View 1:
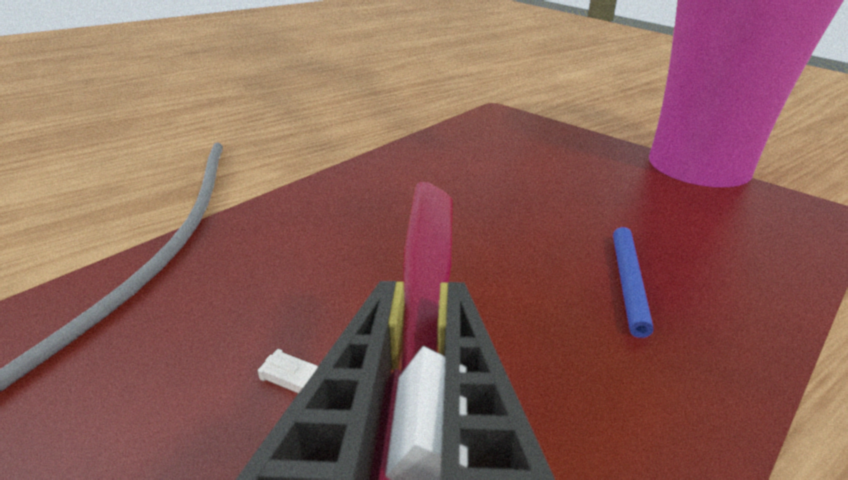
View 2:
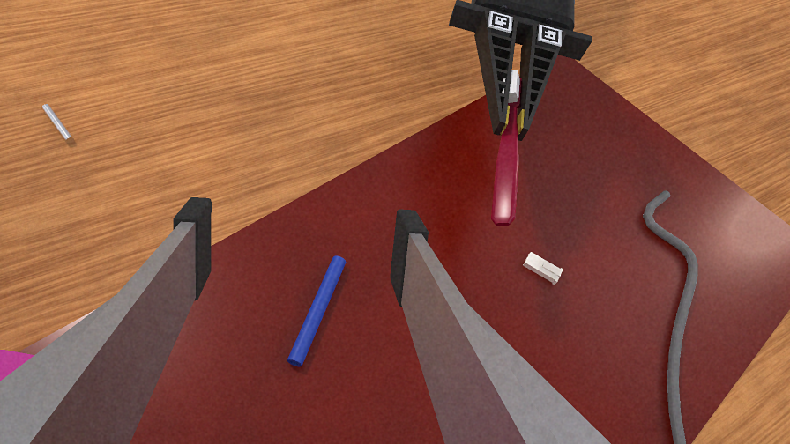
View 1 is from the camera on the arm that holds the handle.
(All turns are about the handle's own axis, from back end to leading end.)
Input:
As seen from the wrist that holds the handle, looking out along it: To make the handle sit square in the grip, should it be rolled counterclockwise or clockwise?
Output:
counterclockwise
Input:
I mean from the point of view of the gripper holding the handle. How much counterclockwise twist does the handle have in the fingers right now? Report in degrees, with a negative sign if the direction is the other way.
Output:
-31
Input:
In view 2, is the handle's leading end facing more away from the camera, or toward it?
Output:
toward
